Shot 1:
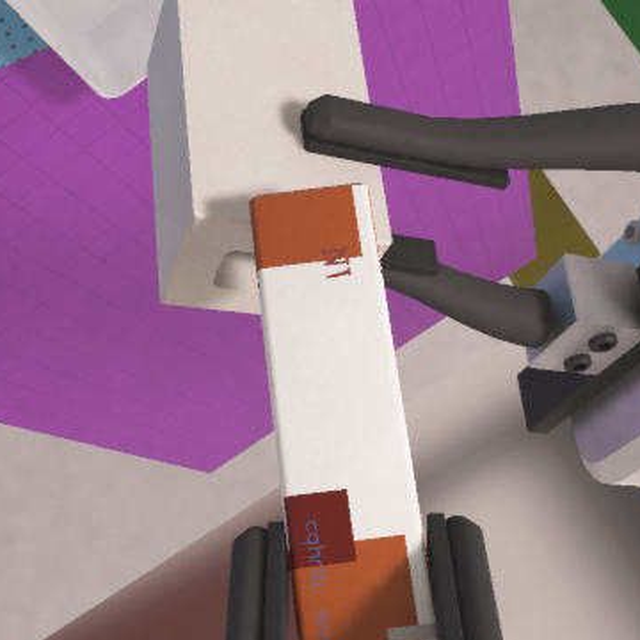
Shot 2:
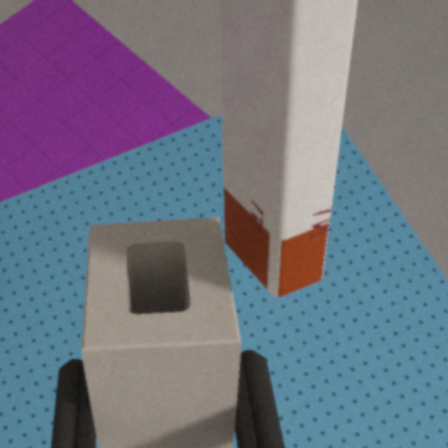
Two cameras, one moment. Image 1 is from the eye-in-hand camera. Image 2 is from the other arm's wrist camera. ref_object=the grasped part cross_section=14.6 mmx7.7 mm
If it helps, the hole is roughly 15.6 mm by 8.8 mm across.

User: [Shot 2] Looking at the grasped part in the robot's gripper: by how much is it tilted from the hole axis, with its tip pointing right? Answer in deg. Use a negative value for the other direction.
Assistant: +3
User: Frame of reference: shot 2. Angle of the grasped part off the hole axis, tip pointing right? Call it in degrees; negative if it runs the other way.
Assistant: +3
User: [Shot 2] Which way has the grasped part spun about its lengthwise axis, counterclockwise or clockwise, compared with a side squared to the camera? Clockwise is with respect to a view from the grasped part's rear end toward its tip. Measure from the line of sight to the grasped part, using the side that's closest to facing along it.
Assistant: counterclockwise
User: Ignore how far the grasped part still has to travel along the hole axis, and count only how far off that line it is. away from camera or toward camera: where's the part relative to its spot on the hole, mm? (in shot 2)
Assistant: away from camera, 2.5 mm
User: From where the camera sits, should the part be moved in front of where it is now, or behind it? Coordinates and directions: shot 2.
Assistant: in front
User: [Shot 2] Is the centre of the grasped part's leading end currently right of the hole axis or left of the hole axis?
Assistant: right
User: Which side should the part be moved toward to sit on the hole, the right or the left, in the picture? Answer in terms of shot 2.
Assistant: left
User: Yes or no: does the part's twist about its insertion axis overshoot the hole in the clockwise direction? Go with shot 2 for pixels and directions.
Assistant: No
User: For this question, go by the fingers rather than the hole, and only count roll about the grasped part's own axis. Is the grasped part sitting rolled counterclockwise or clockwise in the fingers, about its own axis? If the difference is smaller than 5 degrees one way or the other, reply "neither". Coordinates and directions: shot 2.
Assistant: neither
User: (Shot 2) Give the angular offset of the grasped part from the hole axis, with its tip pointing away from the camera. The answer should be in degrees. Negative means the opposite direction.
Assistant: +2
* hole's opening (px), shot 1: [272, 275]
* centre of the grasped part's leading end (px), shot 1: [308, 203]
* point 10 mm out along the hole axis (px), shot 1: [279, 337]
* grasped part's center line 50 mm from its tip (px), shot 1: [362, 600]
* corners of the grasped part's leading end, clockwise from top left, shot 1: [255, 195], [360, 182], [359, 211], [259, 223]
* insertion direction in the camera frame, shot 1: [-0.11, -0.93, 0.35]
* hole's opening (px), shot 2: [157, 275]
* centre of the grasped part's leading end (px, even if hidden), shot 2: [271, 263]
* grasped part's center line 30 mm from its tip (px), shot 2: [281, 52]
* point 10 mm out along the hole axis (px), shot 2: [153, 217]
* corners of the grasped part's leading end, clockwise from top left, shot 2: [230, 245], [265, 232], [315, 282], [277, 297]
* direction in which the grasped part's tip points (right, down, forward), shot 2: [0.13, 0.66, 0.74]
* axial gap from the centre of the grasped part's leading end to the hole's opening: 0.5 mm
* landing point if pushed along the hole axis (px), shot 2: [270, 266]
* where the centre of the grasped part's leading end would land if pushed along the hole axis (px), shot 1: [308, 199]
